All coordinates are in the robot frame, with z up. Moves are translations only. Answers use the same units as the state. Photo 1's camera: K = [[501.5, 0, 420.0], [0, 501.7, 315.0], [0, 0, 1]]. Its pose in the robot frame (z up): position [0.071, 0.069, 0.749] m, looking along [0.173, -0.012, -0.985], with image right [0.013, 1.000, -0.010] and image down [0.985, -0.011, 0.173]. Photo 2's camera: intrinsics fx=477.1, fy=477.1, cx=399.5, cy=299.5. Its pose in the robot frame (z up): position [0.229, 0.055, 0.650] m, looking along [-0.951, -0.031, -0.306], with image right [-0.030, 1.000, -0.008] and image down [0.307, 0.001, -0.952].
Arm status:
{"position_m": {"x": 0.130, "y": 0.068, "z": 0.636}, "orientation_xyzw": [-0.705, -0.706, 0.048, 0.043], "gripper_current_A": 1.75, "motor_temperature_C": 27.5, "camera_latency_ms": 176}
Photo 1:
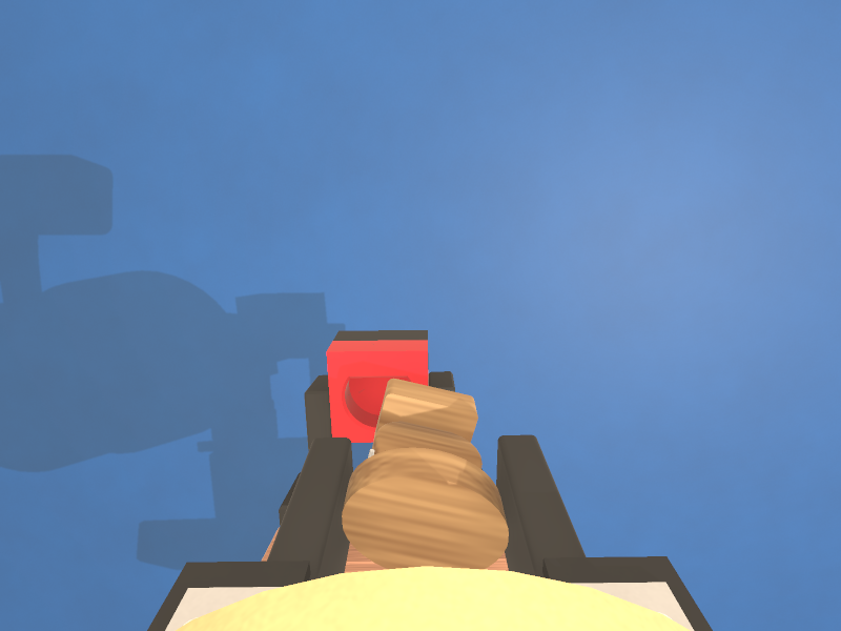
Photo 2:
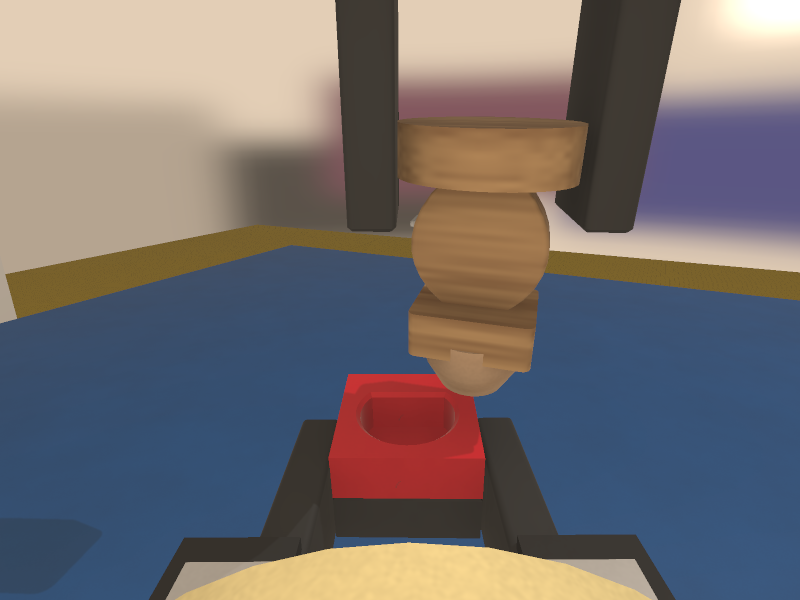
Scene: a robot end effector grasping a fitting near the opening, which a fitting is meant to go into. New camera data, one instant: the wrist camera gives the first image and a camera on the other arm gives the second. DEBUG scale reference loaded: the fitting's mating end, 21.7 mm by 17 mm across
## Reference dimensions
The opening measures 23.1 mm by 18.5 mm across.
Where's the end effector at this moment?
{"x": 0.130, "y": 0.068, "z": 0.636}
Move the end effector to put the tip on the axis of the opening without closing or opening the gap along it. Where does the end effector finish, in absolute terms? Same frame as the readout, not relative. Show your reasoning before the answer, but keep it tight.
Now at {"x": 0.130, "y": 0.068, "z": 0.636}
Move by {"x": 0.002, "y": -0.015, "z": 0.000}
x: 0.130 + 0.002 = 0.132
y: 0.068 - 0.015 = 0.053
z: 0.636 + 0.000 = 0.636
So: {"x": 0.132, "y": 0.053, "z": 0.636}
